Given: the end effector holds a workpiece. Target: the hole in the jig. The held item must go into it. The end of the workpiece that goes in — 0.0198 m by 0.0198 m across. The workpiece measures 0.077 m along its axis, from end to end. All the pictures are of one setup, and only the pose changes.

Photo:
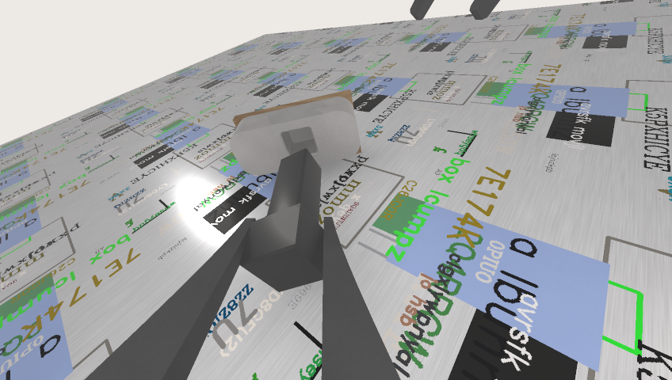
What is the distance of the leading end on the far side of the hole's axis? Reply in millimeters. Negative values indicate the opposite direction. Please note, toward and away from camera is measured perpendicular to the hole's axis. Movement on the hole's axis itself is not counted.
5.6
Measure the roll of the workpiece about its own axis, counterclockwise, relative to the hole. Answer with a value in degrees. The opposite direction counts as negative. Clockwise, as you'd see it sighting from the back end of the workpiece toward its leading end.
15
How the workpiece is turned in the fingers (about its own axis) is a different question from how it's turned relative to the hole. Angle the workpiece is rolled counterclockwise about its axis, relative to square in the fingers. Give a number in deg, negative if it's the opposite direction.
29
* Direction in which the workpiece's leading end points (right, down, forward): [-0.01, -0.67, 0.74]
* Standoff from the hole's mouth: 15.9 mm

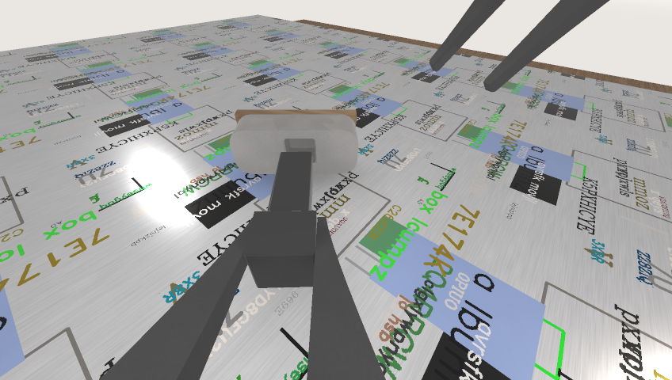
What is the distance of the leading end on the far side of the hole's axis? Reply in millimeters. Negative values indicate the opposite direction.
-1.6
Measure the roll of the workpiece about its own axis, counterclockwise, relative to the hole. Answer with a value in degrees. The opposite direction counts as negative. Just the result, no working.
0
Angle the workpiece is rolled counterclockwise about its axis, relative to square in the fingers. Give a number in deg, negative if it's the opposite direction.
0
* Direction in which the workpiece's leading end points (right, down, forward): [-0.03, -0.68, 0.73]
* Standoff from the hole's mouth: 15.9 mm

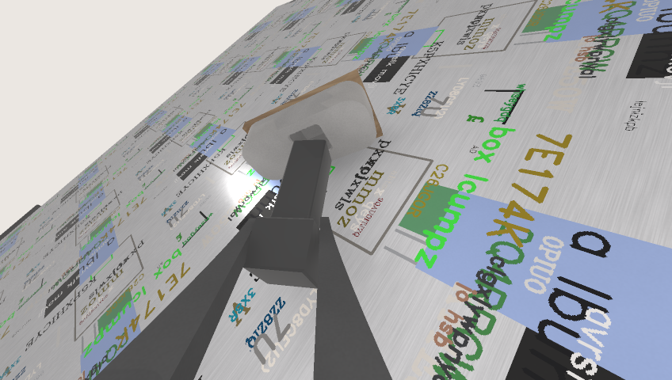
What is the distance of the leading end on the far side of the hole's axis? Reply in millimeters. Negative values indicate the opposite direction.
-0.4
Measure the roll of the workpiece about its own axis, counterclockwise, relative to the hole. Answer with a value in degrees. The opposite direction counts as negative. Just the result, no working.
-16
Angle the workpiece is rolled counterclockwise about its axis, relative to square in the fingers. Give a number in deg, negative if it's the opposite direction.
12
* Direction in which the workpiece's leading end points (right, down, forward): [0.13, -0.83, 0.55]
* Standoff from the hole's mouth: 7.7 mm

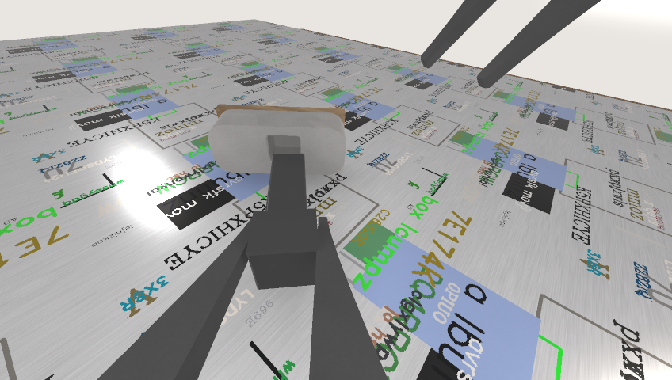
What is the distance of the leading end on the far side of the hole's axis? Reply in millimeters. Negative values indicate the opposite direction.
5.3
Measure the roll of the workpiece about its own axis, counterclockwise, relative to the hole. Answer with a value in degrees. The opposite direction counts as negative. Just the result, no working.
0
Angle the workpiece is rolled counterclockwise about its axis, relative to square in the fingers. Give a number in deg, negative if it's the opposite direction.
-2
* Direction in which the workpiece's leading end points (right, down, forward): [-0.12, -0.65, 0.75]
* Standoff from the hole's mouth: 8.3 mm

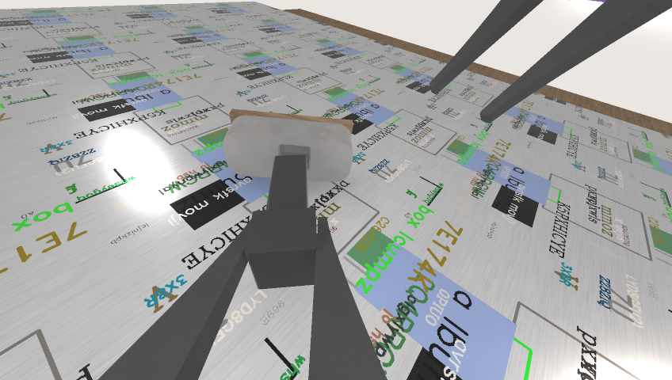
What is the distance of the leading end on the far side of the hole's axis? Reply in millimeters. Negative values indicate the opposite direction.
-1.8
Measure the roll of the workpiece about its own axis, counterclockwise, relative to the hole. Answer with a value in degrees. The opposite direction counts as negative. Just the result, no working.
6
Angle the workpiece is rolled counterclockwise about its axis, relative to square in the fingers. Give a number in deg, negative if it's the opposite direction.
0
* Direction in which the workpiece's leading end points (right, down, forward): [-0.10, -0.63, 0.77]
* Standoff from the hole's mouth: 12.4 mm

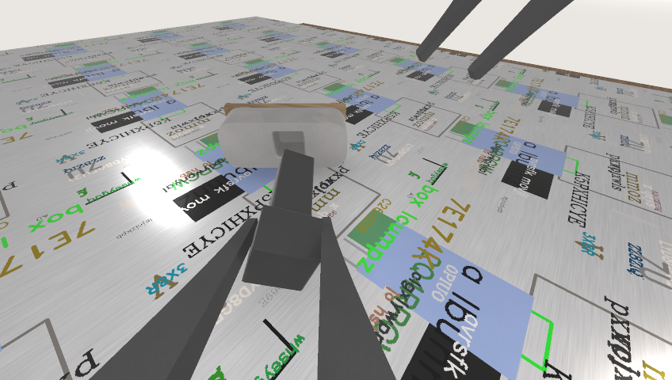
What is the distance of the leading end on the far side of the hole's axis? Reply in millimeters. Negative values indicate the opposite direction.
1.6
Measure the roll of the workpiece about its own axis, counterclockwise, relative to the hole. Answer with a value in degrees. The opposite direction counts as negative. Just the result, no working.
-22
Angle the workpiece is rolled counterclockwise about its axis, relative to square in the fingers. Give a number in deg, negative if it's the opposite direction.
-22
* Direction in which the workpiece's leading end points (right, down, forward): [-0.03, -0.67, 0.74]
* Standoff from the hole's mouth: 18.6 mm

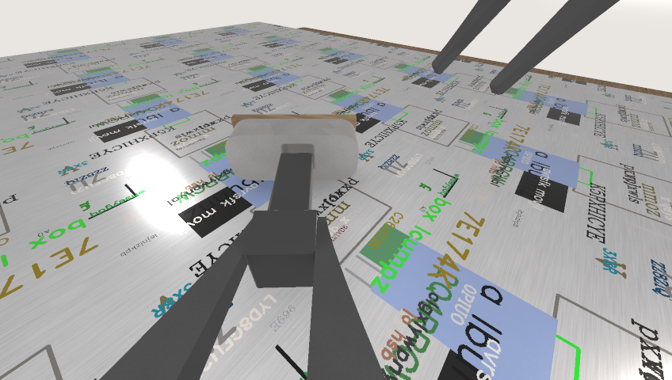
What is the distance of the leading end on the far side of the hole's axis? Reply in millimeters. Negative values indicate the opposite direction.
0.0
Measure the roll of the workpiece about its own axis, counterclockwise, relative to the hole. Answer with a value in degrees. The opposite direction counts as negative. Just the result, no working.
0
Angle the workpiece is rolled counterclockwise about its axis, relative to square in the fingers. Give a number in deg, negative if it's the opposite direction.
0
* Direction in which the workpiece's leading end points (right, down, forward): [-0.03, -0.66, 0.75]
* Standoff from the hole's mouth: 8.4 mm

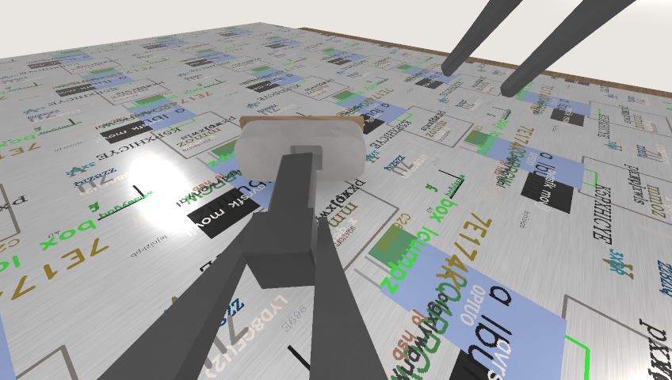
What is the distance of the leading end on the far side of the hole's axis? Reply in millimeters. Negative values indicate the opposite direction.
-0.2
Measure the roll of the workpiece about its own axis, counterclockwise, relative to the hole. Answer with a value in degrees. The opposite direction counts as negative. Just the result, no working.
7
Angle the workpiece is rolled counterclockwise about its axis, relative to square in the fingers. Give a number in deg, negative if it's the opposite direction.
7
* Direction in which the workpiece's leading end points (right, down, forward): [-0.01, -0.65, 0.76]
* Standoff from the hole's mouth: 8.5 mm
